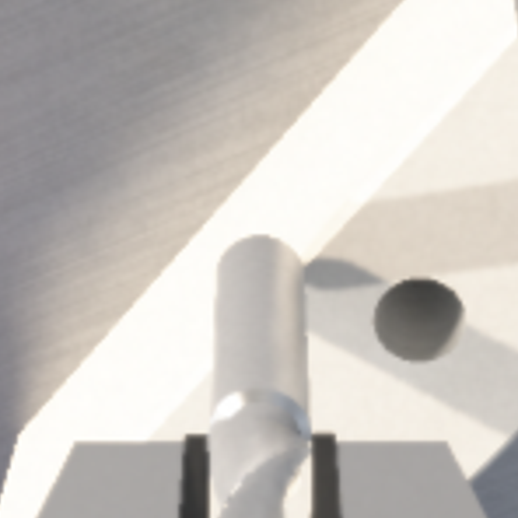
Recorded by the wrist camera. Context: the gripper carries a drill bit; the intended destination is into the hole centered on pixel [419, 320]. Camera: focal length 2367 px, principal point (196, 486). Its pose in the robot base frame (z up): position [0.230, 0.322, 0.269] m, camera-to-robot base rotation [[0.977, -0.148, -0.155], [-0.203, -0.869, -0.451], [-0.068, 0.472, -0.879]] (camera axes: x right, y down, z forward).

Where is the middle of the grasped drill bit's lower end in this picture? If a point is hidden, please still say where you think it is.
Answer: (259, 272)
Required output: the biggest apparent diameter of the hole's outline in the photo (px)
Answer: 93 px
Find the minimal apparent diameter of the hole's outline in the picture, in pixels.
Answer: 84 px
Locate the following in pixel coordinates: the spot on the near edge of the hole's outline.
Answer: (421, 277)
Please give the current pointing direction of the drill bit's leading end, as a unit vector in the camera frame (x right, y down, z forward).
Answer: [0.02, -0.48, 0.88]
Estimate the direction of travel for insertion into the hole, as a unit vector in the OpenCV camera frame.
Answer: [0.07, -0.47, 0.88]
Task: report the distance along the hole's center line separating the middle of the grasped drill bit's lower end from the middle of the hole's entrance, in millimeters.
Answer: 2.5 mm
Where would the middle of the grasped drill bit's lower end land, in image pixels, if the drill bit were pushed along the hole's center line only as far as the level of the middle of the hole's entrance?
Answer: (261, 260)
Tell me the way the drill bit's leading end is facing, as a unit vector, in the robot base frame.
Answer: [-0.04, 0.01, -1.00]
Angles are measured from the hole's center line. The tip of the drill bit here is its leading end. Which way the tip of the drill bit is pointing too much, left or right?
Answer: It points too much to the left.
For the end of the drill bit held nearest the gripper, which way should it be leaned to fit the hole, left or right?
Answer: left
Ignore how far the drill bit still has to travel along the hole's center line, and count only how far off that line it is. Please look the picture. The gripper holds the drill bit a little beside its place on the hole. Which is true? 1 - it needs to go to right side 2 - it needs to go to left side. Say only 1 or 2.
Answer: 1
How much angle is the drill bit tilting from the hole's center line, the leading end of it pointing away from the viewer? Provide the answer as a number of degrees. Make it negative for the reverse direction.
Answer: 0
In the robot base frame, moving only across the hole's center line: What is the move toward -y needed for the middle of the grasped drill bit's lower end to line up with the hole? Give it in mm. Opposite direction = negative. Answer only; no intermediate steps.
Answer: +7.9
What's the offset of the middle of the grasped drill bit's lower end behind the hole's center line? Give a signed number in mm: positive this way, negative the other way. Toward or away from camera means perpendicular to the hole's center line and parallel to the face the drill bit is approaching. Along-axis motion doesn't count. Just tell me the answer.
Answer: -5.1
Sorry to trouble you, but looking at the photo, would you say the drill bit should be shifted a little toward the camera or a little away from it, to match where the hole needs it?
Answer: away
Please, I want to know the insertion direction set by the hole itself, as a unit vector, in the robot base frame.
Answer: [0.00, 0.00, -1.00]
